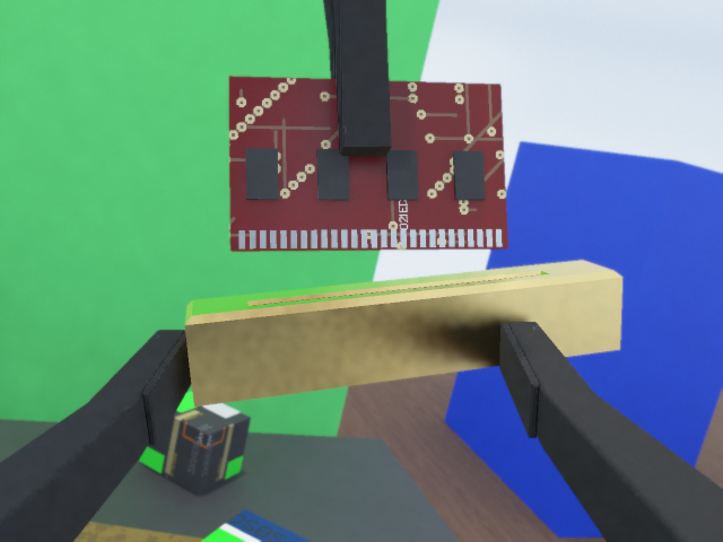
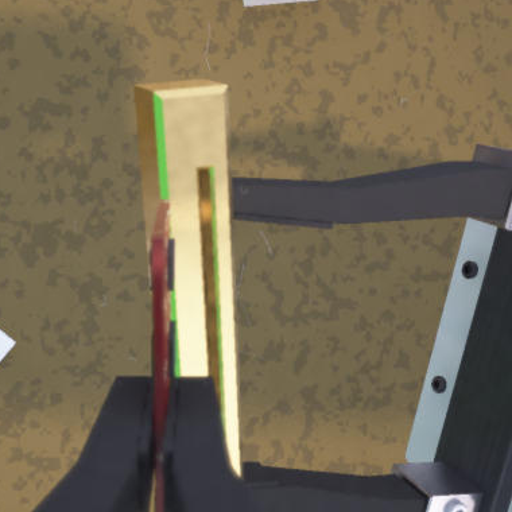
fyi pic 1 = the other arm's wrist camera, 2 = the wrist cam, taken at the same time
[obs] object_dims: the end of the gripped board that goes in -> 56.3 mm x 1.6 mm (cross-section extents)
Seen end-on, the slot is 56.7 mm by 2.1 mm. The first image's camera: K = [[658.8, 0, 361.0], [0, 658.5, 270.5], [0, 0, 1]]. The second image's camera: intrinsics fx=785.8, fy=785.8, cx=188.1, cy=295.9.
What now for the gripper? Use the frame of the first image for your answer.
Tilt the gripped board's tail end 17.2 degrees towards the camera, pivoting on its leading end. Twist it 3.8 degrees counterclockwise, as seen from its tail end. Move the gripped board 6 mm right and 10 mm towards the camera. Then push it straight in.
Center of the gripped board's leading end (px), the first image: x=373, y=250
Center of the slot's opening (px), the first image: x=404, y=287
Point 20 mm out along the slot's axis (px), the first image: x=400, y=180
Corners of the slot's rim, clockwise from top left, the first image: x=253, y=301, x=538, y=271, x=543, y=273, x=254, y=304
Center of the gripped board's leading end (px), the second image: x=167, y=352
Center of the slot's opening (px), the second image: x=212, y=317
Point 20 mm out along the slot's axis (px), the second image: x=250, y=358
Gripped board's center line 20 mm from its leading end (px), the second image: x=163, y=395
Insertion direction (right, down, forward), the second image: [-0.29, -0.32, 0.90]
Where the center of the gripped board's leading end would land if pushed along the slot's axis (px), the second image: x=159, y=341
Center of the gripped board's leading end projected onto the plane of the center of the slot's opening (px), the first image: x=374, y=276
